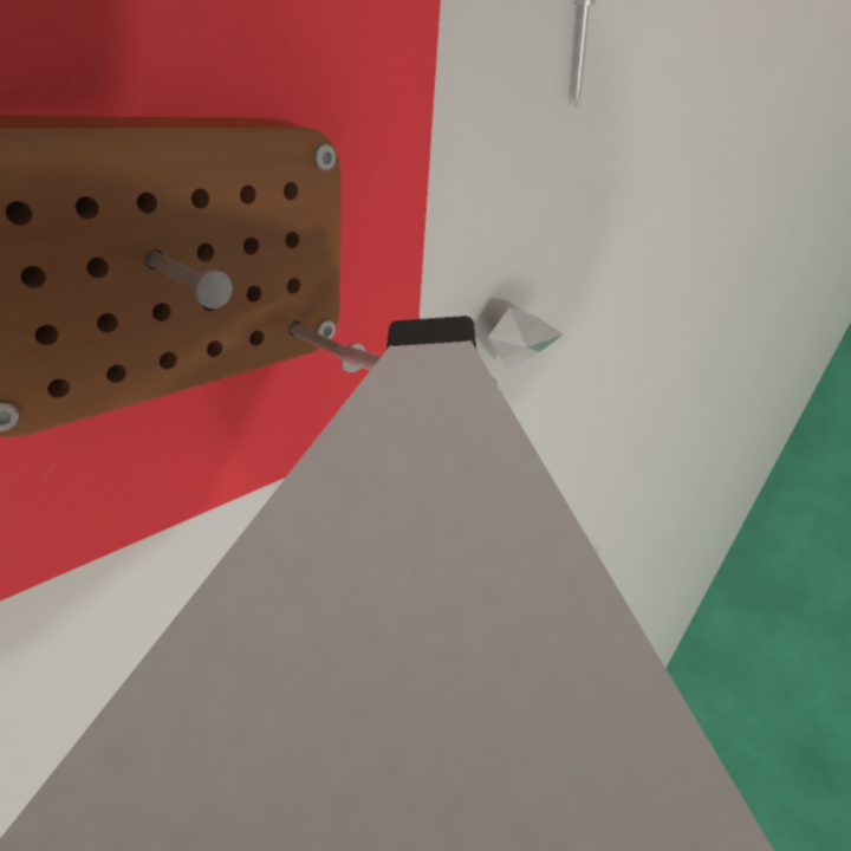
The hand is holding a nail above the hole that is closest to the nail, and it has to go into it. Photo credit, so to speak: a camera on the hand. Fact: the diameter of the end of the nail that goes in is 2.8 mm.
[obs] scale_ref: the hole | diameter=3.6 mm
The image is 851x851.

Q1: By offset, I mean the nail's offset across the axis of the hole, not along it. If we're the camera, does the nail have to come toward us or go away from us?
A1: toward us

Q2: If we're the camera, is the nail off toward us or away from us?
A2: away from us

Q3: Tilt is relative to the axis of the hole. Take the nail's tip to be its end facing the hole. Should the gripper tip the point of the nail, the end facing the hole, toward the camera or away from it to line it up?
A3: Away from it

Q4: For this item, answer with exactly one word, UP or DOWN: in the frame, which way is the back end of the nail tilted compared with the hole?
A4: UP

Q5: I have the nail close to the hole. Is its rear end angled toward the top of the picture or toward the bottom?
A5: Top

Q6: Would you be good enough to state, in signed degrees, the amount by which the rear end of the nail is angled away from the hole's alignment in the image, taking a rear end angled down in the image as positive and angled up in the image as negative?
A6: -8°

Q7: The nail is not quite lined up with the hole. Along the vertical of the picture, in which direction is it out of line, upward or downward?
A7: Upward

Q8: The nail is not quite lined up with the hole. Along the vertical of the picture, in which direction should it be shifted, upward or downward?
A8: Downward

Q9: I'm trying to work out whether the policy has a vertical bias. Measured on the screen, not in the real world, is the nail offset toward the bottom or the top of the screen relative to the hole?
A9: Top
